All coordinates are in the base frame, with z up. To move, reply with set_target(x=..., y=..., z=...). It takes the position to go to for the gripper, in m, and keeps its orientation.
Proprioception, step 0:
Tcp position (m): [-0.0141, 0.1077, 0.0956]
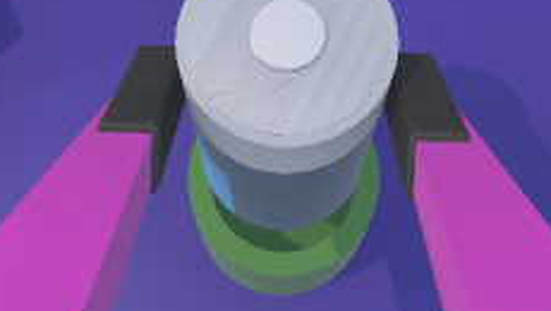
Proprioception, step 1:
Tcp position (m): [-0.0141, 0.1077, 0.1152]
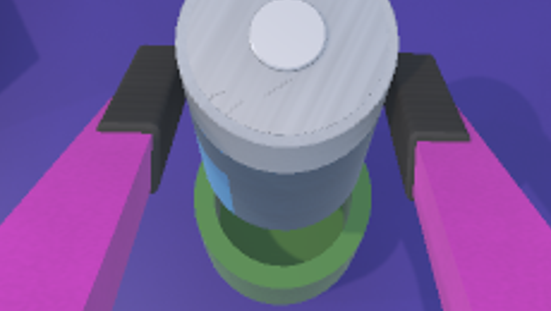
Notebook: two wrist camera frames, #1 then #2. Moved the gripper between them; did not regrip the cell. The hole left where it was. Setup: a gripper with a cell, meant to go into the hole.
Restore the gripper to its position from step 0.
set_target(x=-0.0141, y=0.1077, z=0.0956)
